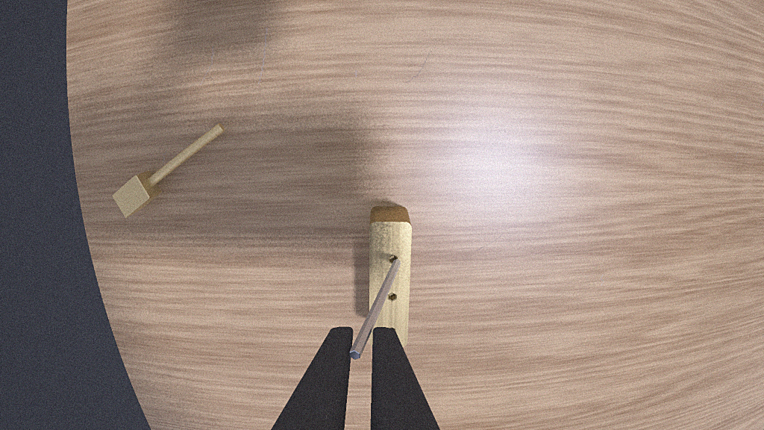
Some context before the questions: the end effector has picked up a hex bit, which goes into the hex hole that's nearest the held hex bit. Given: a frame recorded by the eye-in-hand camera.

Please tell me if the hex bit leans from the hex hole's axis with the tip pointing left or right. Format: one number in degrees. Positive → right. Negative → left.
12.1

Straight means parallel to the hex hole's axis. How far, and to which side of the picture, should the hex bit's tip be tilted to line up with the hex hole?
12.1° to the left

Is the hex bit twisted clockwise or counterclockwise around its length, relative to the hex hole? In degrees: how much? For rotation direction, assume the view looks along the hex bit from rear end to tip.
Can't tell exactly from this view: somewhere between 15.0° clockwise and 17.0° counterclockwise. A closer look or another angle would help.

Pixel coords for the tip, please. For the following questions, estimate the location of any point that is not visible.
x=397, y=262

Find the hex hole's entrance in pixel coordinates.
x=393, y=259

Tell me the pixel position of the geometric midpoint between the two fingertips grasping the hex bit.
x=363, y=332

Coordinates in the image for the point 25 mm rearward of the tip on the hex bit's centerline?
x=384, y=290

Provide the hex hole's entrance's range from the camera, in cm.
16.1 cm

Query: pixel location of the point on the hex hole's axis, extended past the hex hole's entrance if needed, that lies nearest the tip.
x=393, y=262

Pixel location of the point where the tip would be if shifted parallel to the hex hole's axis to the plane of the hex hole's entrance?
x=396, y=259

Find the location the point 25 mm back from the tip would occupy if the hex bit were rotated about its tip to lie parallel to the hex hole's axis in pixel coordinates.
x=400, y=291
